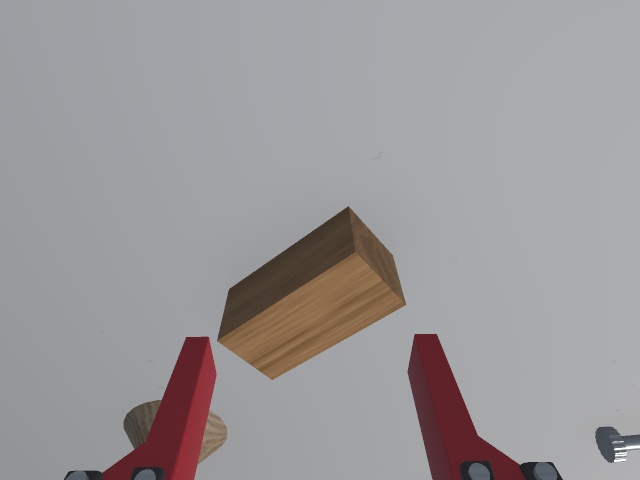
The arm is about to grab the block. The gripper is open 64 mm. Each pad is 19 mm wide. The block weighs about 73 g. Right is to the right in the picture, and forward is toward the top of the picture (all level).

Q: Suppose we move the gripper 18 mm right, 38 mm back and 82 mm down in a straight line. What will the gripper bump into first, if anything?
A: The block
